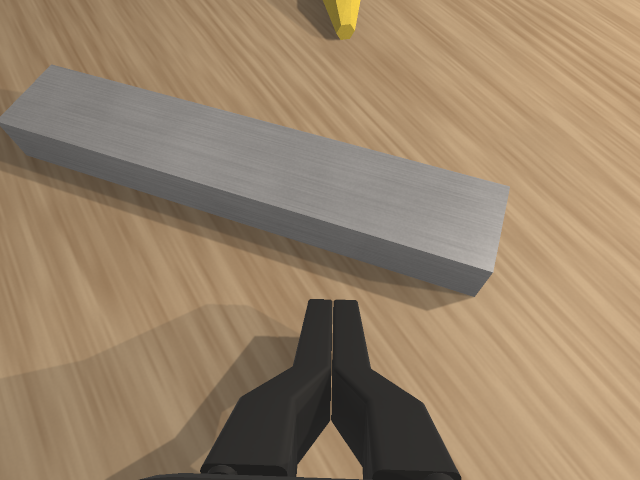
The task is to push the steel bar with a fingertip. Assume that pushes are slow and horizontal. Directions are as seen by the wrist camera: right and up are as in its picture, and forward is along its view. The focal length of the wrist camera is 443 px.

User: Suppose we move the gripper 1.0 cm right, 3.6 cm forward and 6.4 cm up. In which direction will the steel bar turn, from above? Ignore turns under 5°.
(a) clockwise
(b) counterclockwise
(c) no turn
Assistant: b
